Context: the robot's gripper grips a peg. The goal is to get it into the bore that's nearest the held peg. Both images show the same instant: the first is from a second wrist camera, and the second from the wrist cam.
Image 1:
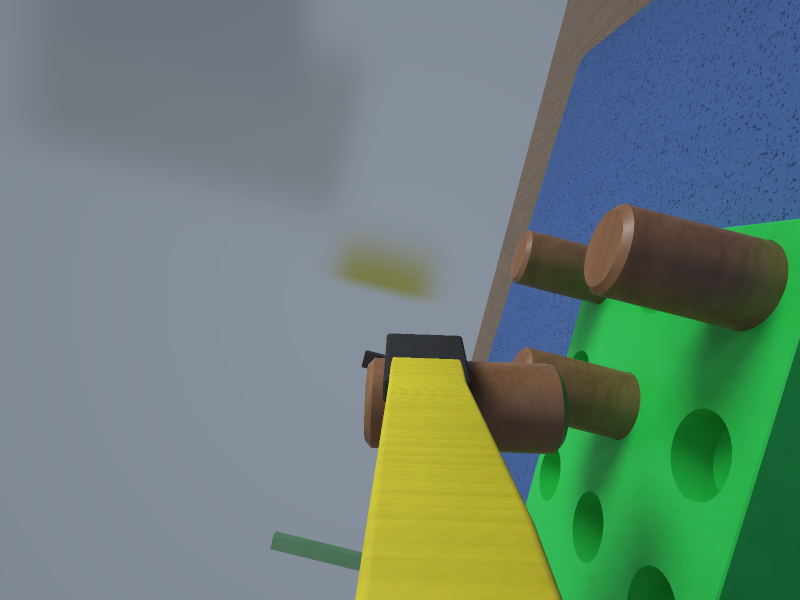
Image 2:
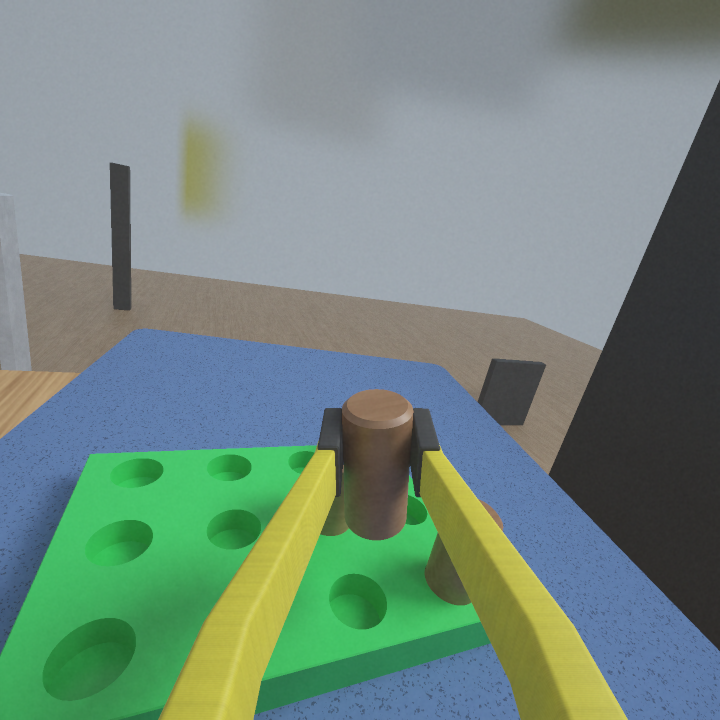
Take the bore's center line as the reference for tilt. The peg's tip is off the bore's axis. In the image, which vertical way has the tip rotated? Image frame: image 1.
Up

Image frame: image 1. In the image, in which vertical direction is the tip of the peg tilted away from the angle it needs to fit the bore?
Up

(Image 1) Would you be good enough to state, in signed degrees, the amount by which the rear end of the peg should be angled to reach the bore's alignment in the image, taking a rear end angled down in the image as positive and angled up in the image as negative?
-12°

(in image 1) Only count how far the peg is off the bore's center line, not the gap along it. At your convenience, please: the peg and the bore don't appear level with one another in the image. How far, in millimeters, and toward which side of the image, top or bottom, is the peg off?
Toward the top, 3.0 mm

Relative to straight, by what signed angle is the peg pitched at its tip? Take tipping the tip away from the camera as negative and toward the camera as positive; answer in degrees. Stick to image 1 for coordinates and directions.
+2°

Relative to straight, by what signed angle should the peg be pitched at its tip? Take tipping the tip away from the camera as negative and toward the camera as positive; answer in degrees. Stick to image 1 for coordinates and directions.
-2°

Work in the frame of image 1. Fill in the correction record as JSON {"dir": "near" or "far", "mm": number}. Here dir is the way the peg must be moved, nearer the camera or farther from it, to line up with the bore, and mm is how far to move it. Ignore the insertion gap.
{"dir": "near", "mm": 5.6}

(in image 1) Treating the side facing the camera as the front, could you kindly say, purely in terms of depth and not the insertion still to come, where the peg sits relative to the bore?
Behind it
